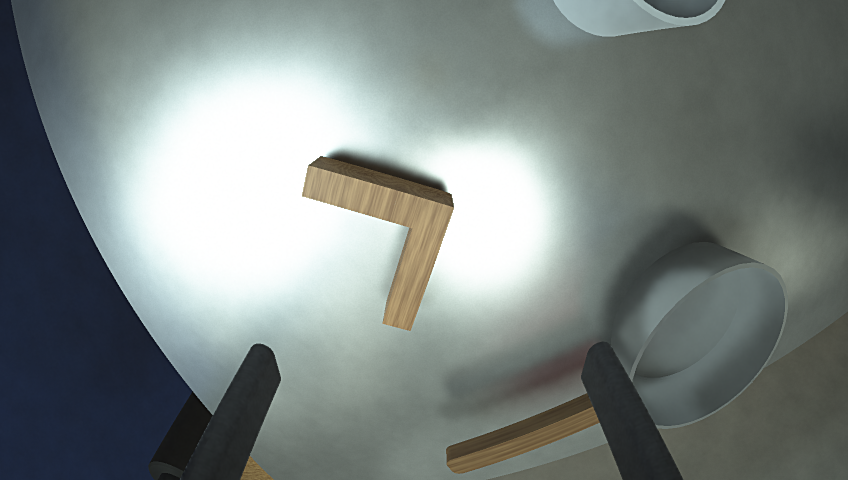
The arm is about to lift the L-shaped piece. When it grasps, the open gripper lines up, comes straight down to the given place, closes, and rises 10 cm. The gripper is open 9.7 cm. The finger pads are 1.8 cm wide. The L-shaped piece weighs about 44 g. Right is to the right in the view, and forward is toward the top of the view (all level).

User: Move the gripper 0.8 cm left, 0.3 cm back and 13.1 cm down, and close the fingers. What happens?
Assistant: It's held firmly, and lifts cleanly.
